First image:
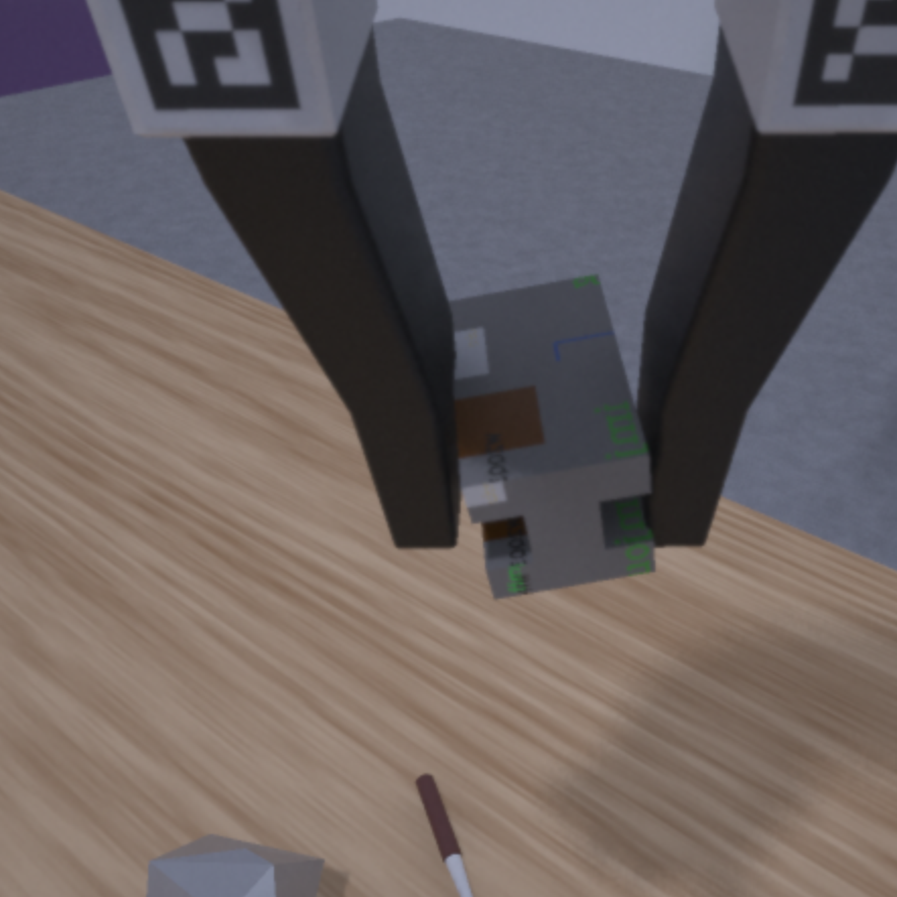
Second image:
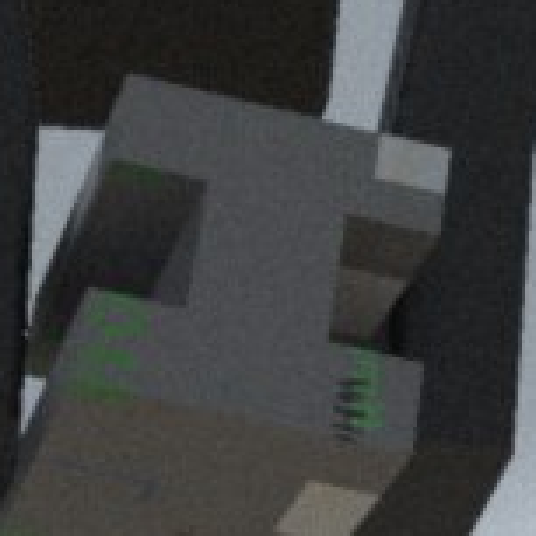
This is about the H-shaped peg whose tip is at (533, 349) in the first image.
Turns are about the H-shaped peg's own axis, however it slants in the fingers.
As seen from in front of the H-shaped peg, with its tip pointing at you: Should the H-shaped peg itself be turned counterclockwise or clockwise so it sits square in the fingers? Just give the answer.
Counterclockwise
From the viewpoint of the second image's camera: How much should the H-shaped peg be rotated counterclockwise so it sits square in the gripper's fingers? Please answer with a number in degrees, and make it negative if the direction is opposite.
7
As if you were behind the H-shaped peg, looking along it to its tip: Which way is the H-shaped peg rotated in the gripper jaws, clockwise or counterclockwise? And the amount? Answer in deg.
Counterclockwise, 7°
